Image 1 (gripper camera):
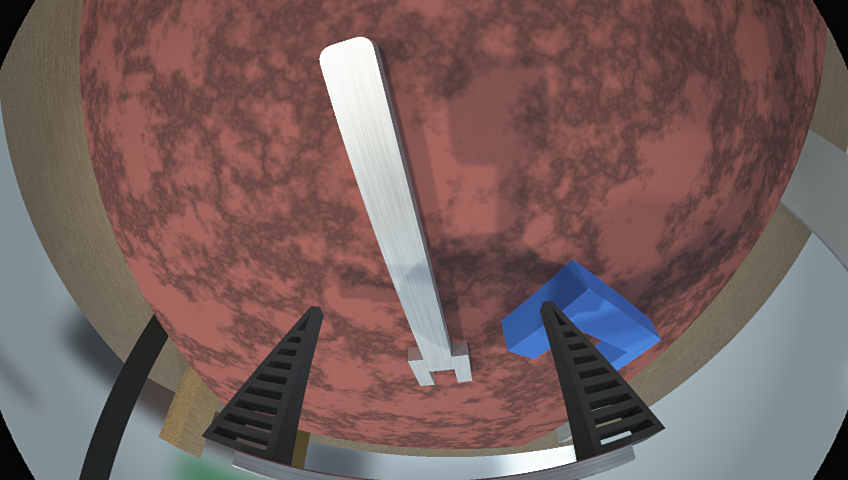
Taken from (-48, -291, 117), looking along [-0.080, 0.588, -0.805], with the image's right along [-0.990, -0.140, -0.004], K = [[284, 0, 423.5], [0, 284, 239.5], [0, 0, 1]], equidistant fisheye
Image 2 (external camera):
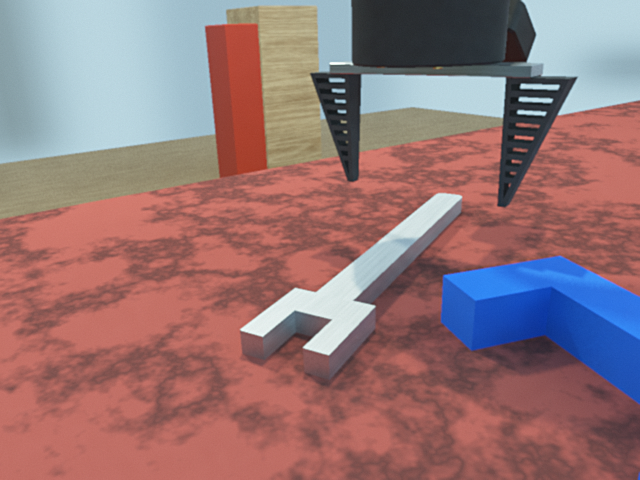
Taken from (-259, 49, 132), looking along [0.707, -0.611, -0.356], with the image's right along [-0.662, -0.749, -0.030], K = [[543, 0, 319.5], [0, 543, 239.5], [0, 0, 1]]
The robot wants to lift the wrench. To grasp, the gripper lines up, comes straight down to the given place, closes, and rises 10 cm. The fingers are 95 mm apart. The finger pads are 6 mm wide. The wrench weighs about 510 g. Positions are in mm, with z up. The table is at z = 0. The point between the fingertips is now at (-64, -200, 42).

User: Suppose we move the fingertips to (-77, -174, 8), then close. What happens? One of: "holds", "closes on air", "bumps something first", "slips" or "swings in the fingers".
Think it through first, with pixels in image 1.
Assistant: Open fingertips: (363, 297) and (526, 292)
Their height above the table: 8 mm
Way in: clear.
The fingers overlap it by 4 mm from their tips.
Width at the pads: 20 mm
Once gripped, the pads press on it about 5° from head-on.
Weight: about 510 g
Center of mass: (419, 295), 1 mm horizontally from the middle of where it's gripped
The pads can hold that.
Answer: holds

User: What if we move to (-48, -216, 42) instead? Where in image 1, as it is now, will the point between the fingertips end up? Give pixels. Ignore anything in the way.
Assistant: (395, 281)

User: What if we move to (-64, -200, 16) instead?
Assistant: (430, 269)
